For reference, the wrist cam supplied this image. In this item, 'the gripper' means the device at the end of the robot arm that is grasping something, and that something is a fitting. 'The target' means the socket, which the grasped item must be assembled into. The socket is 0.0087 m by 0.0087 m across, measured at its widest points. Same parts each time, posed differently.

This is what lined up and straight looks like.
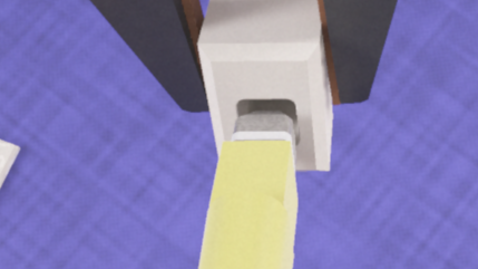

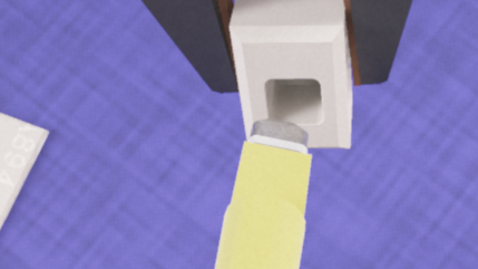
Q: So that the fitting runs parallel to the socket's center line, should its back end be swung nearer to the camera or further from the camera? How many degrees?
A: 2 deg further
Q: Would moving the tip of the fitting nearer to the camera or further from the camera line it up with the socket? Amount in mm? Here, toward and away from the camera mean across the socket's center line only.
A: 0.7 mm further
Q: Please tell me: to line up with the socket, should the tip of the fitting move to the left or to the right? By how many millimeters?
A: 1.7 mm right
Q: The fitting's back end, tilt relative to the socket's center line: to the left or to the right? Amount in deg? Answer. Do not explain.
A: 1 deg left
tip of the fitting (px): (279, 133)
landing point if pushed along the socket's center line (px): (284, 97)
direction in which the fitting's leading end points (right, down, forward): [0.00, -0.67, 0.74]
